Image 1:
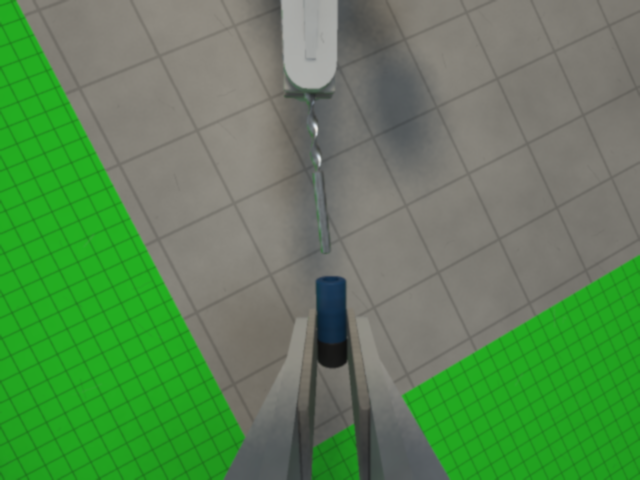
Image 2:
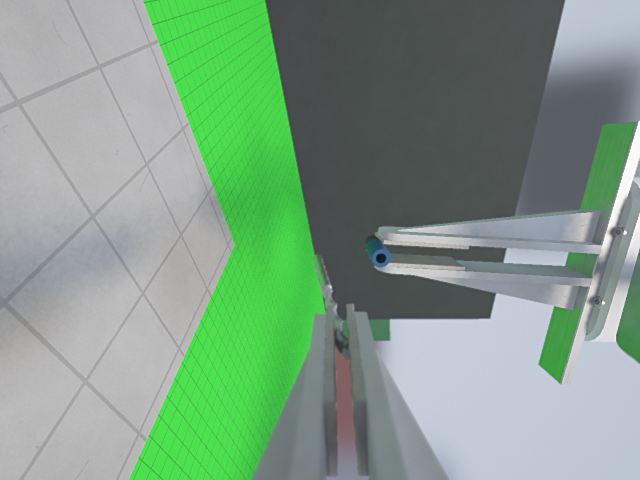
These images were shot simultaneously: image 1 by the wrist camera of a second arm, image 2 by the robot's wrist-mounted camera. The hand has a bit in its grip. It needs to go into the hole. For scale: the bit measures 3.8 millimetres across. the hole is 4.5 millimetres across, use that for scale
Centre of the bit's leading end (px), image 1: (326, 252)
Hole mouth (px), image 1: (330, 279)
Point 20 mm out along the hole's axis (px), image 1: (329, 205)
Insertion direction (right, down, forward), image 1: [0.03, 0.99, 0.15]
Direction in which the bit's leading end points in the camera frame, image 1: [0.11, 0.96, 0.26]
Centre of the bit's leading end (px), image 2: (317, 258)
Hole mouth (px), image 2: (381, 258)
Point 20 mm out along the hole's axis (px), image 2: (390, 275)
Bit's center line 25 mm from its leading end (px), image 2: (325, 285)
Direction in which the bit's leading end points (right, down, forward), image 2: [-0.12, -0.33, 0.93]
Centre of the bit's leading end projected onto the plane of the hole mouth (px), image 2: (317, 256)
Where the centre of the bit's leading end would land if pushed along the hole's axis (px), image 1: (326, 259)
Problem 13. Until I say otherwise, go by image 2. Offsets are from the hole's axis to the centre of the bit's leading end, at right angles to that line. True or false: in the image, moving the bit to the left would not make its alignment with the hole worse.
False
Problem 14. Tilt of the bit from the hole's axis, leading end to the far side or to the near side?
Near side
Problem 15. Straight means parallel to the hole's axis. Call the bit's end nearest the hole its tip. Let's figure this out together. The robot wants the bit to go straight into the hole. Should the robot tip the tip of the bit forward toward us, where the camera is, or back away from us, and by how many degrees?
Back away from us, 7 degrees.
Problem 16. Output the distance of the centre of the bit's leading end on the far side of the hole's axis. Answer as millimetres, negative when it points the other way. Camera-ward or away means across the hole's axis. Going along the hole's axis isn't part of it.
-8.6
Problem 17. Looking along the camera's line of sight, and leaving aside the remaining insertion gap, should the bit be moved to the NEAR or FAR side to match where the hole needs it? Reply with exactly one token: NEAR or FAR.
FAR
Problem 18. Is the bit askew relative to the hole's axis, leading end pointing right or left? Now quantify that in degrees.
Left, 5°
